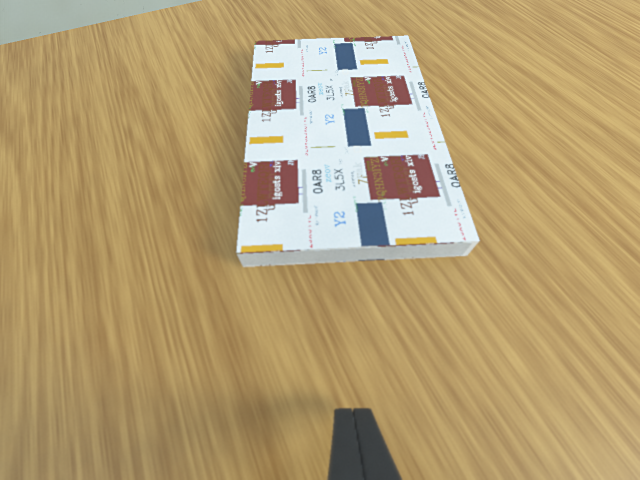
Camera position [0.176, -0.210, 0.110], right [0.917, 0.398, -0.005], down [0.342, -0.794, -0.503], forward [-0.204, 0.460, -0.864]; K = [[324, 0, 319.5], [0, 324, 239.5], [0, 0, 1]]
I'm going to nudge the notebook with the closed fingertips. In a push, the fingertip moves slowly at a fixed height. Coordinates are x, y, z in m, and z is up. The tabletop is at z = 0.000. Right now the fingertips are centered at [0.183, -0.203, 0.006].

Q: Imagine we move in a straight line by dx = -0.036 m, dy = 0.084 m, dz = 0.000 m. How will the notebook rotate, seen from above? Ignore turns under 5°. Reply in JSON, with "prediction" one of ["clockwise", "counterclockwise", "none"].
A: {"prediction": "none"}
